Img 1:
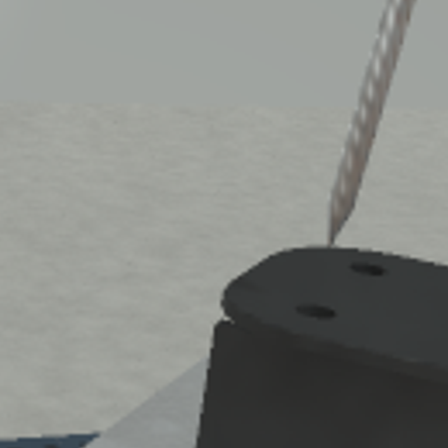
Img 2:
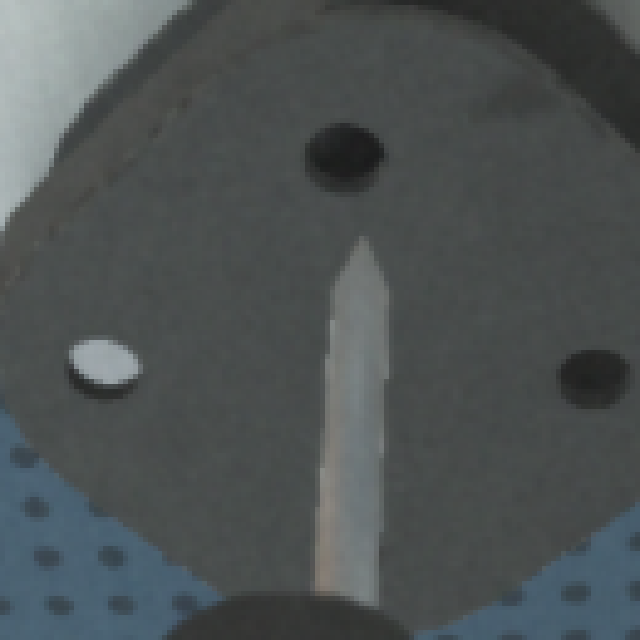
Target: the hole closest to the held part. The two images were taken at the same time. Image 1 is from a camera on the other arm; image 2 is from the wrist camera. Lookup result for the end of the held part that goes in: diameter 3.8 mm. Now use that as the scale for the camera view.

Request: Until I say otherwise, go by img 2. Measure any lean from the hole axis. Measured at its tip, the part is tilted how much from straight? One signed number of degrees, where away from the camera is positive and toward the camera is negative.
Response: -6.9°
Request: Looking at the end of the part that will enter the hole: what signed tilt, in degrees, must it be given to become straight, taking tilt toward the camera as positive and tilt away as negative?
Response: -6.9°
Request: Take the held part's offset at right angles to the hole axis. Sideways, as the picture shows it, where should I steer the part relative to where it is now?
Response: Further left
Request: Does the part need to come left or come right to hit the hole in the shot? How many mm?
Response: Left, 1.8 mm
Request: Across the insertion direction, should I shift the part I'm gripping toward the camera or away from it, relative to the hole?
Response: I should shift it toward the camera.
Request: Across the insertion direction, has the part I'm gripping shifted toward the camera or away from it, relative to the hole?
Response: It has shifted away from the camera.
